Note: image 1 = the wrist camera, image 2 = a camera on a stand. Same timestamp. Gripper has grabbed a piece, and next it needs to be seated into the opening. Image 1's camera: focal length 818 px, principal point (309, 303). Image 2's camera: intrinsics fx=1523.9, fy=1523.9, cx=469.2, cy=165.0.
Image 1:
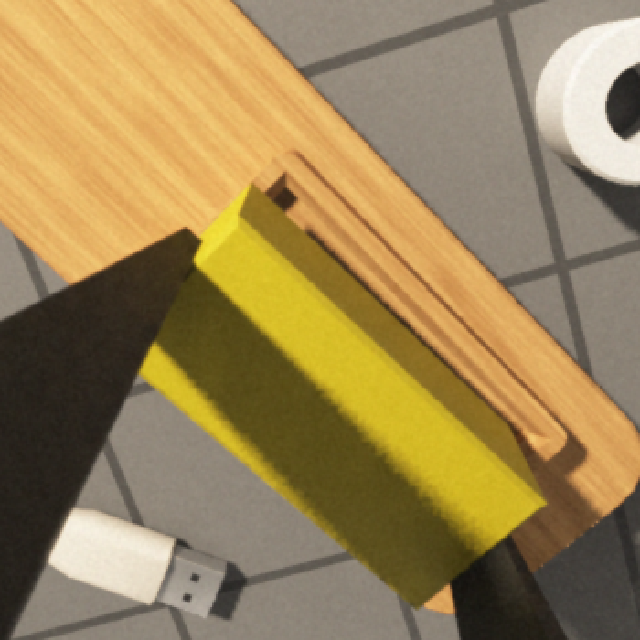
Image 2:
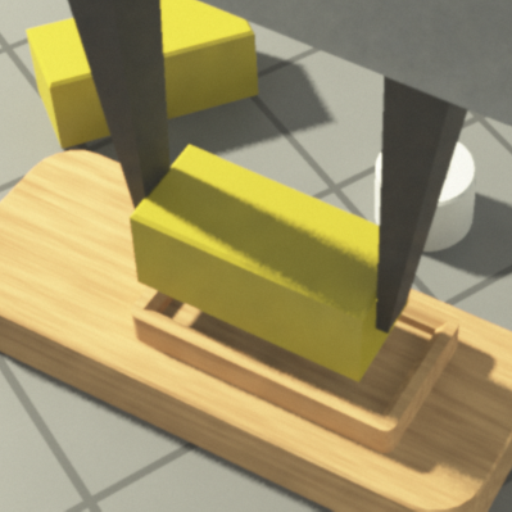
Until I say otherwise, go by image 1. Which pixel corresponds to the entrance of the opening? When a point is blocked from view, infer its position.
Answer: (355, 372)

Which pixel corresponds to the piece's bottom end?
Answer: (331, 359)

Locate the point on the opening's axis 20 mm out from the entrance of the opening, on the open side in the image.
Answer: (360, 421)

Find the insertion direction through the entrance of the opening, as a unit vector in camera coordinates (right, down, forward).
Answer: [0.02, -0.28, 0.96]

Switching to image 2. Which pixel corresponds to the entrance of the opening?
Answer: (295, 315)

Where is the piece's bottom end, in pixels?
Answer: (273, 294)

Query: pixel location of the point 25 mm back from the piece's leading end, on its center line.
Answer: (272, 228)

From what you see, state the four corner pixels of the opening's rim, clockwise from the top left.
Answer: (217, 229), (436, 324), (381, 409), (154, 306)

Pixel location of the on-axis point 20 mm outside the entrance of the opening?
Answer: (293, 261)

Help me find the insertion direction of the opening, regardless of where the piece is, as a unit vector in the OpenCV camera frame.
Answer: [-0.06, 0.68, 0.73]

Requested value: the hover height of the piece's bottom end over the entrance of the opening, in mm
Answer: 5 mm

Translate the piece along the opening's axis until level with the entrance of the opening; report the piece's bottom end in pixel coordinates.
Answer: (274, 306)

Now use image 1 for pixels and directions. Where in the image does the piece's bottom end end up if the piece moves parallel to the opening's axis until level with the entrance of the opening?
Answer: (330, 350)

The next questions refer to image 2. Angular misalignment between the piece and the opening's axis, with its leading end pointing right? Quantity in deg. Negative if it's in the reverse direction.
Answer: -1

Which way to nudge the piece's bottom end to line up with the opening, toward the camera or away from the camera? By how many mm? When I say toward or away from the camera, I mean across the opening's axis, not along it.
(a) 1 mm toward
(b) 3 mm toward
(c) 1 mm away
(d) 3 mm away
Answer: b

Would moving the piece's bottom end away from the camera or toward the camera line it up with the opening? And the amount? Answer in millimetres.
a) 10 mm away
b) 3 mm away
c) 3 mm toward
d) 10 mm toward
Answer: c

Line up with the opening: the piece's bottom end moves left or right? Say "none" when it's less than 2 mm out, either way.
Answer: Right

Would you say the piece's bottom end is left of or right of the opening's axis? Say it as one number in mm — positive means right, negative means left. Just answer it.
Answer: -5

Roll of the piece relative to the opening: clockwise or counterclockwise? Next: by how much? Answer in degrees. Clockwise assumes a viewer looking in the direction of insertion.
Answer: Counterclockwise, 1 degree

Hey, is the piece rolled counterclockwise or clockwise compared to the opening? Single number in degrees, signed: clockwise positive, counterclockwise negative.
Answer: -1

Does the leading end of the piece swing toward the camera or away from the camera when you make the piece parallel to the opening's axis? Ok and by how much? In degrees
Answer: Toward, 2 degrees

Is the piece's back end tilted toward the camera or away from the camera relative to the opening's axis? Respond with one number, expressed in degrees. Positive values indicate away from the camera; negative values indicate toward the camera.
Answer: -2

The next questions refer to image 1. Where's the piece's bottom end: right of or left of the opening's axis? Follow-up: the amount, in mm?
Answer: Left, 4 mm

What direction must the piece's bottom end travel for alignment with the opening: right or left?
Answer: Right
